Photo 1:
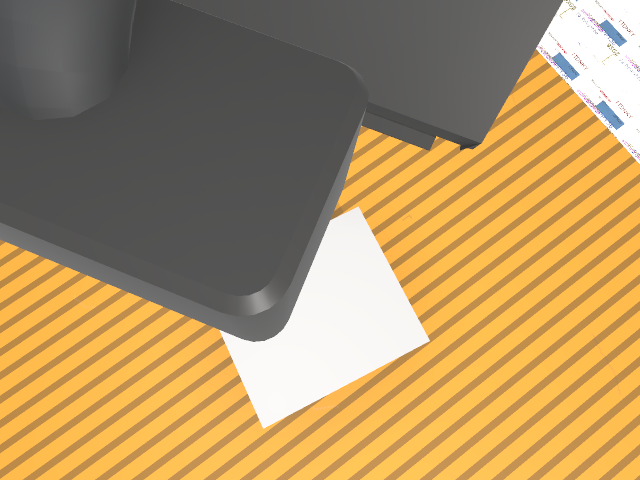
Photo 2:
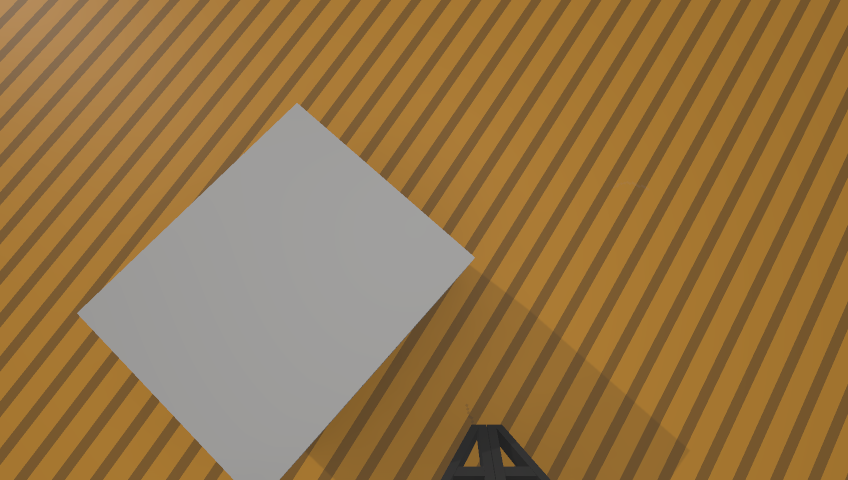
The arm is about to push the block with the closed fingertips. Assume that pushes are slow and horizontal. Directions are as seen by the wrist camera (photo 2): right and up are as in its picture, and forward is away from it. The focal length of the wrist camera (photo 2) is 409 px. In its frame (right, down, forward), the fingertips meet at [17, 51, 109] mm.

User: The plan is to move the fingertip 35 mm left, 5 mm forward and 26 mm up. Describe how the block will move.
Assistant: It slides along with almost no turn.
